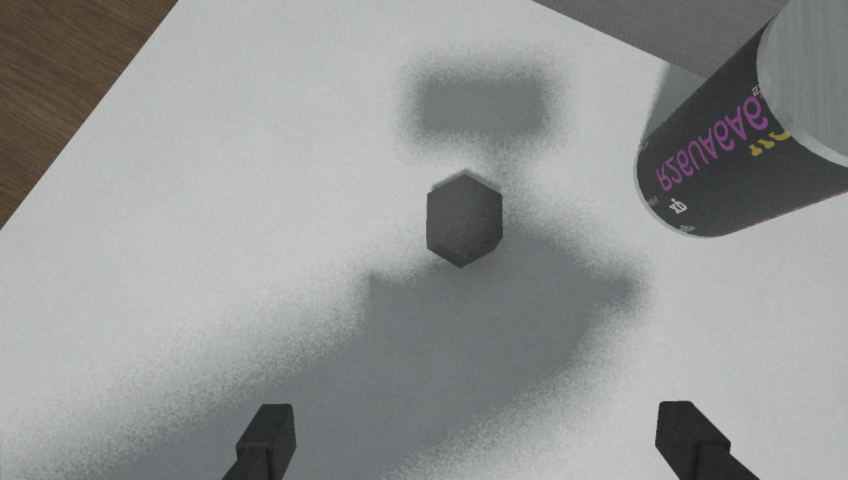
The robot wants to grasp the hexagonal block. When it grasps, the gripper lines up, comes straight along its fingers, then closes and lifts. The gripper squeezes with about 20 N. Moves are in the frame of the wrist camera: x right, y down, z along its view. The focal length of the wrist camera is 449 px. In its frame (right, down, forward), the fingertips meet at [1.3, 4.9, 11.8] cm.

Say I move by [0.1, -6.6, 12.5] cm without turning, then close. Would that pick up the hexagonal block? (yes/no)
yes

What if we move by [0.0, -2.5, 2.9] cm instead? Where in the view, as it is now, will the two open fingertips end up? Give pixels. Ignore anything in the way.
[320, 315] and [610, 311]

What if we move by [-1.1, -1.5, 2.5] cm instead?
[282, 347] and [578, 344]
